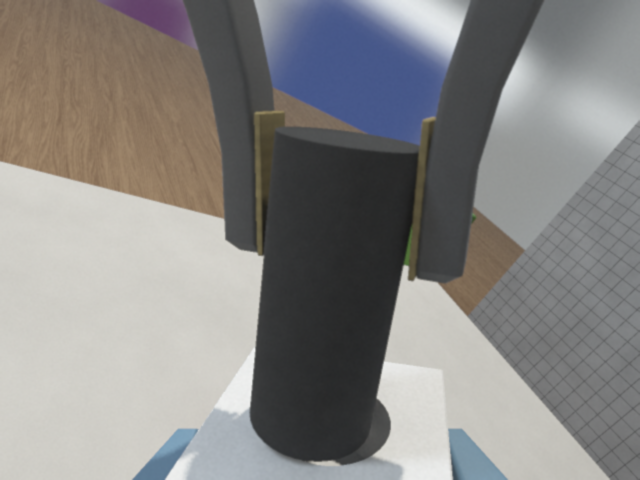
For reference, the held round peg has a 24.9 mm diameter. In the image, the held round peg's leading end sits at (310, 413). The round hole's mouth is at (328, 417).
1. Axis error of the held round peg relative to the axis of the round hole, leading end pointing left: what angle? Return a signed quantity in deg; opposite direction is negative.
6

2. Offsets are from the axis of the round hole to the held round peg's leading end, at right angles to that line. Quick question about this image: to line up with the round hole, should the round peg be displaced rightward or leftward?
It should be displaced rightward.

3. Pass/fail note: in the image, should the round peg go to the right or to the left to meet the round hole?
To the right

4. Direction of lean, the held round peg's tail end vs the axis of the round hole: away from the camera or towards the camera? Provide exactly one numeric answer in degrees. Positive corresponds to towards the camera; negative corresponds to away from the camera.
2

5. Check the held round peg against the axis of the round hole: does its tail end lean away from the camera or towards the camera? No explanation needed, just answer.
towards

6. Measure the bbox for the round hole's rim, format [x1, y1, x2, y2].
[267, 380, 390, 465]

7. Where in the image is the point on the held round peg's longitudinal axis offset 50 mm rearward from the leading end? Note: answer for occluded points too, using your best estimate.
(345, 172)

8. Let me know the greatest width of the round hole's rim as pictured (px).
124 px

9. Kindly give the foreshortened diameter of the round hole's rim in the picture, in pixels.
85 px

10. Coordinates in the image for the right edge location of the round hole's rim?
(390, 420)

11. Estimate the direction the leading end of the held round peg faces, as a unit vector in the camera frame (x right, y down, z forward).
[-0.13, 0.94, 0.33]

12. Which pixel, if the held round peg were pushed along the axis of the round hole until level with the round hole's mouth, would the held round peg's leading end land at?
(310, 418)
